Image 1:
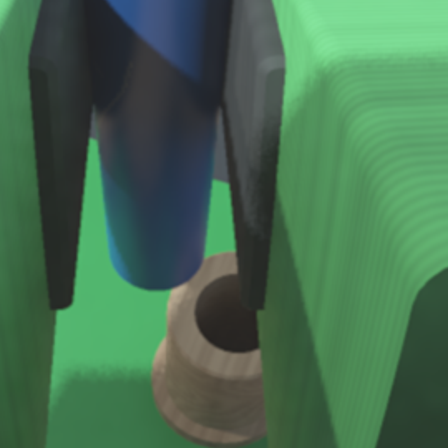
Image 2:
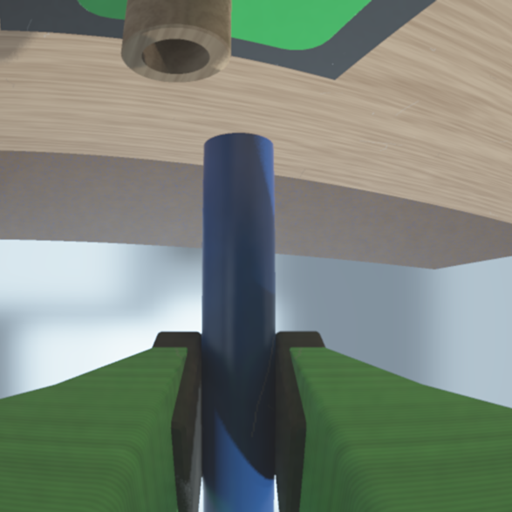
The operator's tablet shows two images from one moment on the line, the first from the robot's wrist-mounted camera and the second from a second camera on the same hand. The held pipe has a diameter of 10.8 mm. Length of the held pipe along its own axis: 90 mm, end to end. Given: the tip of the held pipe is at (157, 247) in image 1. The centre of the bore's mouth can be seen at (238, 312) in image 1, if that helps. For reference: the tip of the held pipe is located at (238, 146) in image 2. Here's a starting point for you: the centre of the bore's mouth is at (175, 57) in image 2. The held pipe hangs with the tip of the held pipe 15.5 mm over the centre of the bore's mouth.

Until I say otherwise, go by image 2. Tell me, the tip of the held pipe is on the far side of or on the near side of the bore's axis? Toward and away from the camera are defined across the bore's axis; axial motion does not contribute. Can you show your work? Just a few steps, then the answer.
Image 2: tip at (238, 146), bore at (175, 57)
Image 1: tip at (157, 247), bore at (238, 312)
Let g be the gap along the axis, d the offset away from image 2's camera, and s the offset to the right in image 2
s ≈ 10.3 mm
In image 2 it looks 13.4 mm out along the axis: 0.84 g + 0.54 d - 0.04 s = 13.4
In image 1 it looks 5.4 mm out along the axis: 0.36 g + 0.92 d - 0.15 s = 5.4
Solving: g = 15.5 mm, d = 1.5 mm
Answer: far side

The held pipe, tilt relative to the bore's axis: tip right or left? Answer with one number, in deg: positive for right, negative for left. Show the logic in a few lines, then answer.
Tip at (238, 146)
50 mm back along its center line: (238, 475)
If it were straight, that would be at (238, 475)
The difference has a component of 0.0 px right
At about 6.7 px/mm, that's 0.0 / 6.7 = 0.0 mm
Its rear end leans asin(0.0 / 50) = 0° that way
Answer: 0

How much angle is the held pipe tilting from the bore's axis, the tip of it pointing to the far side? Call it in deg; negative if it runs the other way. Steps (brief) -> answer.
If it were straight, the held pipe would be seen about 67° from end-on
It's seen about 67° from end-on
Its rear end leans 67 - 67 = 0°
Answer: 0
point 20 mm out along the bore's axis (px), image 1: (252, 248)
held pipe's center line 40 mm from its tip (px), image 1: (157, 31)
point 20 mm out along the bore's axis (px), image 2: (170, 169)
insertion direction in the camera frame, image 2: [0.00, -1.00, 0.02]
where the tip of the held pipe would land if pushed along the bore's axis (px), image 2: (238, 63)
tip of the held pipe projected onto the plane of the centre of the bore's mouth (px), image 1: (157, 297)

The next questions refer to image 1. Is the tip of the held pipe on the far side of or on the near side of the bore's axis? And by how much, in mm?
far side, 1.1 mm
